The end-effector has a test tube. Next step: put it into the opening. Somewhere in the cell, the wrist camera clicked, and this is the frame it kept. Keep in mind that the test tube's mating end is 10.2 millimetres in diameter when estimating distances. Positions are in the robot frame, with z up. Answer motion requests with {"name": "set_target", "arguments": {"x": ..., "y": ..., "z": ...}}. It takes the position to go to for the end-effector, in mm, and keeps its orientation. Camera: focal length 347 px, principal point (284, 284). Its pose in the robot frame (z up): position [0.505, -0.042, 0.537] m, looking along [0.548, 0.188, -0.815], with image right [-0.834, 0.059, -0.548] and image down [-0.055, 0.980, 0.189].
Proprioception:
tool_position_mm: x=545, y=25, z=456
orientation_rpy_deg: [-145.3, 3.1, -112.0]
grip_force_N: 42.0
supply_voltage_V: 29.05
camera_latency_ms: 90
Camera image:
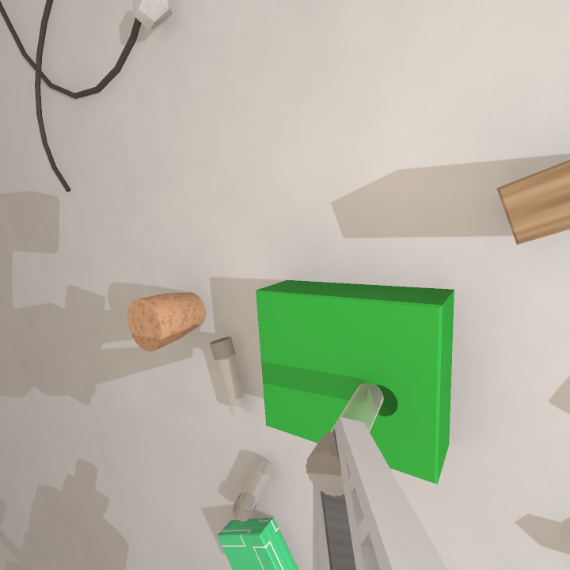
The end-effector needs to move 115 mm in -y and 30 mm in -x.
{"name": "set_target", "arguments": {"x": 515, "y": -90, "z": 456}}
